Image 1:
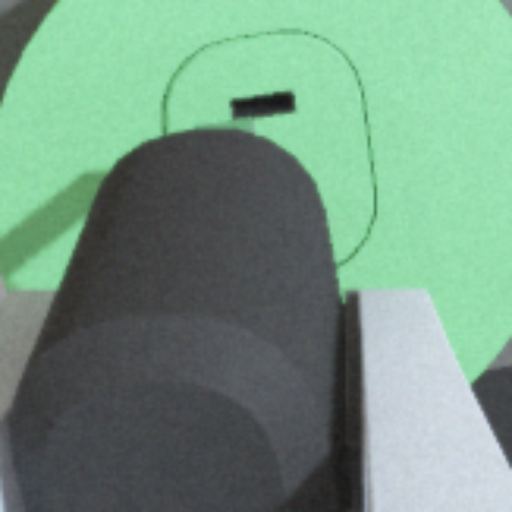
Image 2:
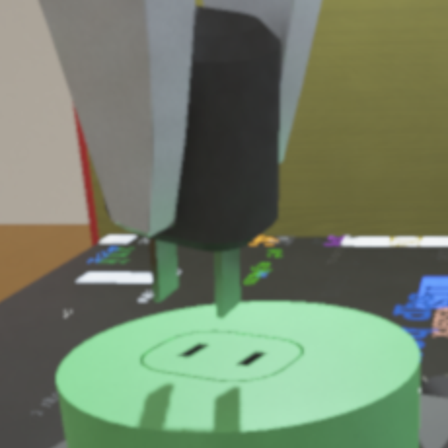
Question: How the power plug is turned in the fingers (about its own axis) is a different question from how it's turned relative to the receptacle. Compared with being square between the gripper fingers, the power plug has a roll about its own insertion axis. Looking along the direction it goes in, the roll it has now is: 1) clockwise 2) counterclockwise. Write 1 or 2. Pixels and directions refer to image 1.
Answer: 2
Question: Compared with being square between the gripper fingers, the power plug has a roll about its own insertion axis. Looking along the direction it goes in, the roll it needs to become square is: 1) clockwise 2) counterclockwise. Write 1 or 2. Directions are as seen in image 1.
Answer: 1
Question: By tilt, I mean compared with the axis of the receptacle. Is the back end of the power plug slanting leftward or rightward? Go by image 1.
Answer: It slants leftward.
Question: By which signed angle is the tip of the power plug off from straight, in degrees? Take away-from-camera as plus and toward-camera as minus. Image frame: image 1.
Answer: -8°
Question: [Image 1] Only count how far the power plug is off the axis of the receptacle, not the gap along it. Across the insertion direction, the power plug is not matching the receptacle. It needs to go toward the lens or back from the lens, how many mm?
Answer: Back from the lens, 2.1 mm.
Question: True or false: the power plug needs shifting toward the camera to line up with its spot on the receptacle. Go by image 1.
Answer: False
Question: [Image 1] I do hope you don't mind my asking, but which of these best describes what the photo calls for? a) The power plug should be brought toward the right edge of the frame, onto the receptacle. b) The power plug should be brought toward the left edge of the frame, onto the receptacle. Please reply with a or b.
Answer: a
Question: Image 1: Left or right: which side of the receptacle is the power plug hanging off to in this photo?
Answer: left
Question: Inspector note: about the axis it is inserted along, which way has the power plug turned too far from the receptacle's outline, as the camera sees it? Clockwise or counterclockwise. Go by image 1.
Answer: counterclockwise
